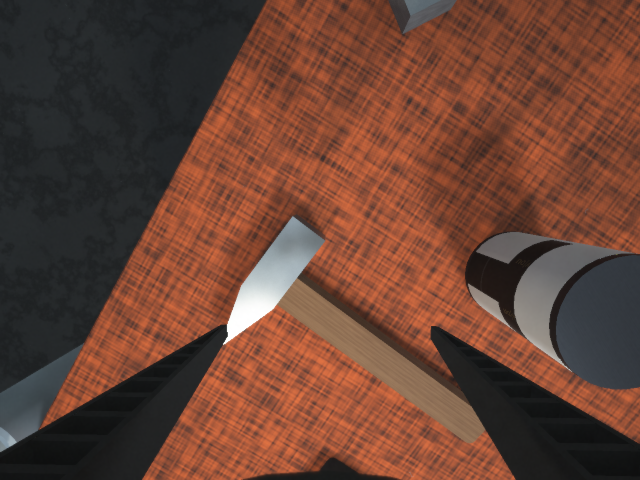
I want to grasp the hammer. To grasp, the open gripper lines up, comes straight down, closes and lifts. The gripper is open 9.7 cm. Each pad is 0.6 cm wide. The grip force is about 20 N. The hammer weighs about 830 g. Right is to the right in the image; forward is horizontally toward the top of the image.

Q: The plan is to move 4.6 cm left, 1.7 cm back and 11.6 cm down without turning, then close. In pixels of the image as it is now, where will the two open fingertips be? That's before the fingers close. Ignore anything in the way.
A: (218, 291) and (331, 292)

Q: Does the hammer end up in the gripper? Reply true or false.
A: false
